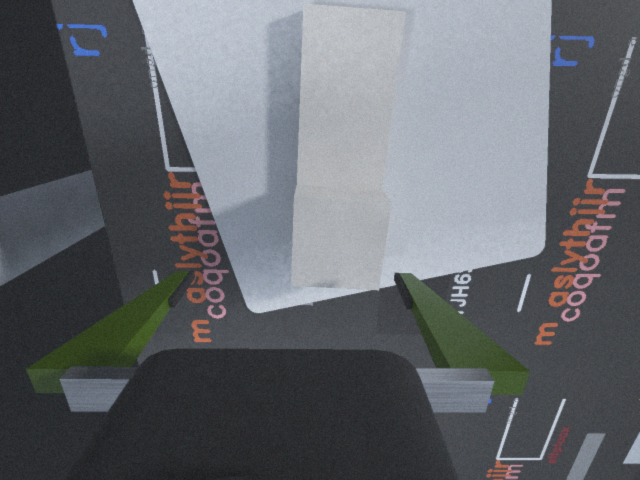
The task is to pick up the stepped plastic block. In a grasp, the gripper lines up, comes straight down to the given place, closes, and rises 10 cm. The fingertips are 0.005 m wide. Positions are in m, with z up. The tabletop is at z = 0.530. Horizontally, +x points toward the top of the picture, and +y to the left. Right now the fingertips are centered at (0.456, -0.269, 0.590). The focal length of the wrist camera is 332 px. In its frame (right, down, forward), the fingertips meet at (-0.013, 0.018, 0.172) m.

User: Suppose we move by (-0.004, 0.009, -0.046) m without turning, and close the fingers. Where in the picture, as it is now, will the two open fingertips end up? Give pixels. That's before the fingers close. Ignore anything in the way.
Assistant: (206, 246) and (364, 247)

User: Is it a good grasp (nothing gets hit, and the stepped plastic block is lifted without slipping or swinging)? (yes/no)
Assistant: no

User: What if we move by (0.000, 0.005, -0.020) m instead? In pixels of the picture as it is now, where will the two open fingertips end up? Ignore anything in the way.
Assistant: (197, 257) and (377, 259)

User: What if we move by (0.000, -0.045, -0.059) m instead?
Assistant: (289, 232) and (440, 234)

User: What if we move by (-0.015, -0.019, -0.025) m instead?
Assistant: (244, 276) and (414, 277)
